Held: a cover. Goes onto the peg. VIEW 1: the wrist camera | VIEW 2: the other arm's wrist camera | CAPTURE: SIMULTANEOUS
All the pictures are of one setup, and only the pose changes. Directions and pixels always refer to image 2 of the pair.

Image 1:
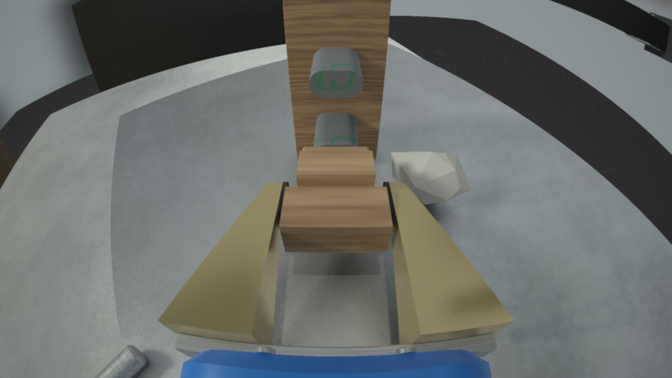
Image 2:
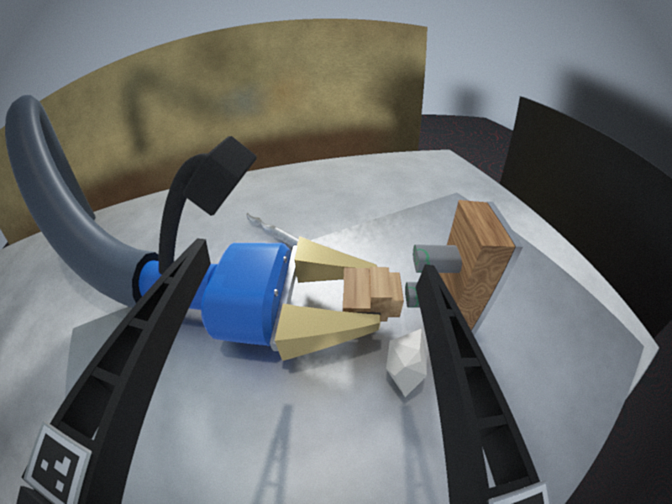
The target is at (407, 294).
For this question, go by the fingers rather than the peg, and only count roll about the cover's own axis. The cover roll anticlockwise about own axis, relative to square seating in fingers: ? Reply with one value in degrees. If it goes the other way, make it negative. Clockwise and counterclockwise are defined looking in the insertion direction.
0

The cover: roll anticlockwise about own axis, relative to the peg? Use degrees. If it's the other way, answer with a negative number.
0

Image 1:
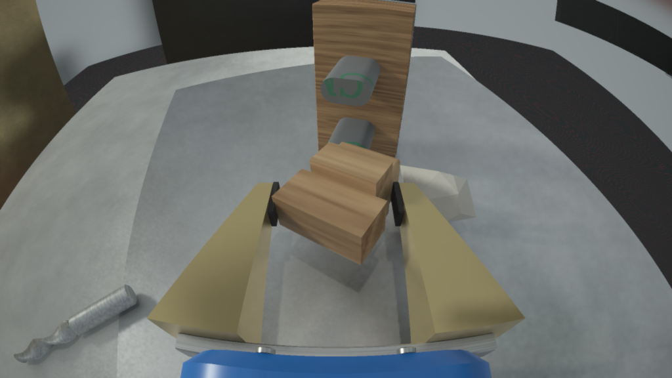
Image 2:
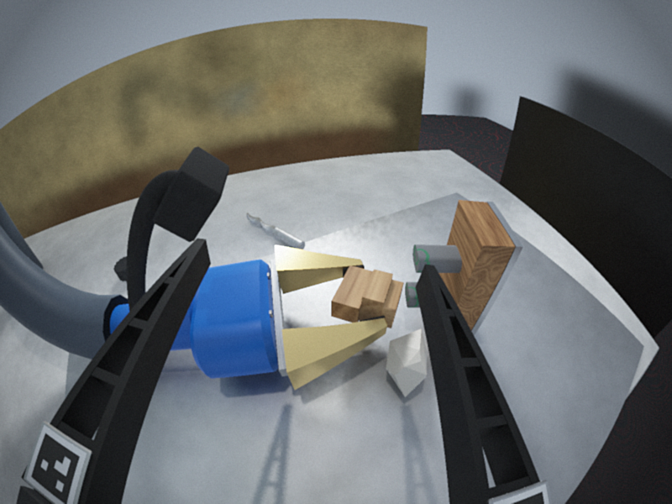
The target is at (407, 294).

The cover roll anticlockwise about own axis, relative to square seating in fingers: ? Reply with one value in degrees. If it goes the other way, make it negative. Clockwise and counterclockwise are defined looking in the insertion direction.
4

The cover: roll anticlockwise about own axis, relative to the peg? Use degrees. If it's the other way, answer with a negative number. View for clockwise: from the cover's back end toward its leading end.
4

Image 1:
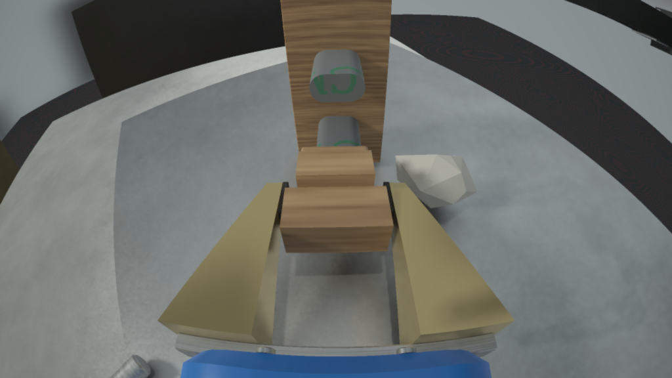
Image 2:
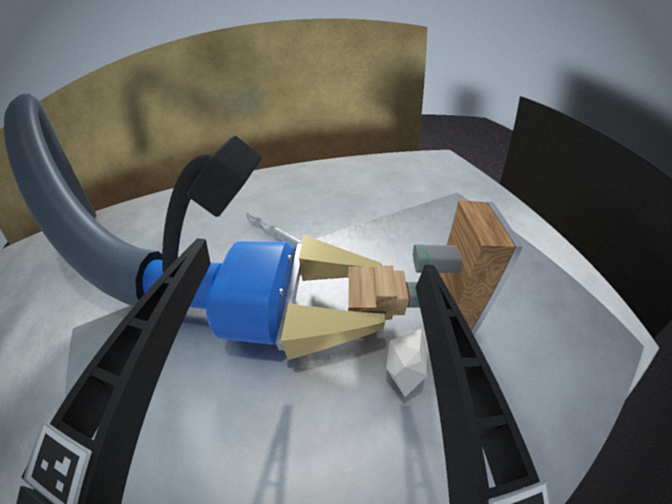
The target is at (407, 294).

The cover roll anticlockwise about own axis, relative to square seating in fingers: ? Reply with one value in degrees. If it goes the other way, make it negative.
0

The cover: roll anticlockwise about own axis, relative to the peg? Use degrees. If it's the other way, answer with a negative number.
-1

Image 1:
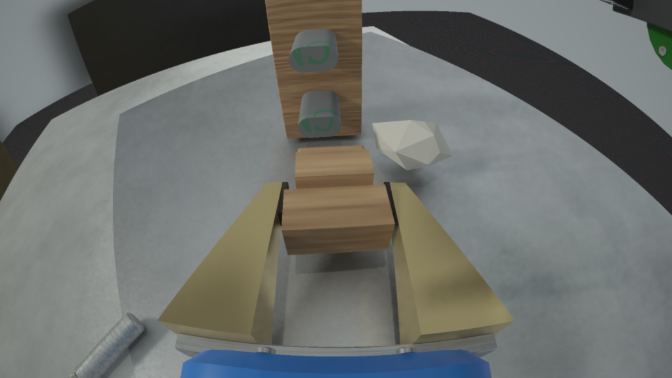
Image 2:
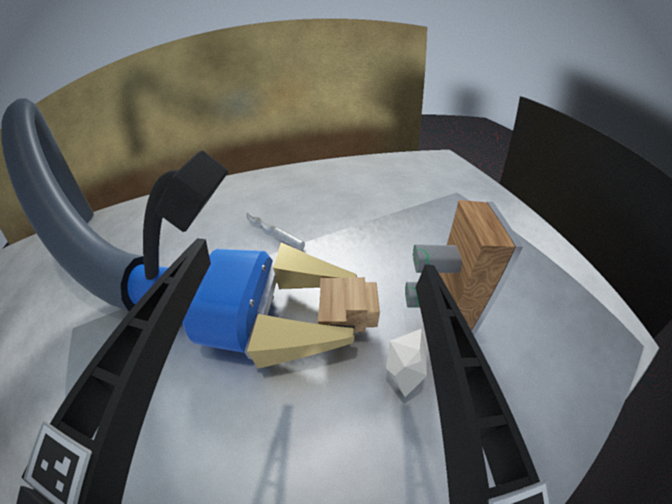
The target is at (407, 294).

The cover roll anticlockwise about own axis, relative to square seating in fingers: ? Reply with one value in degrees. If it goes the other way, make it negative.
0

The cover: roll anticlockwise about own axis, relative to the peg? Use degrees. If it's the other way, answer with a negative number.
-2
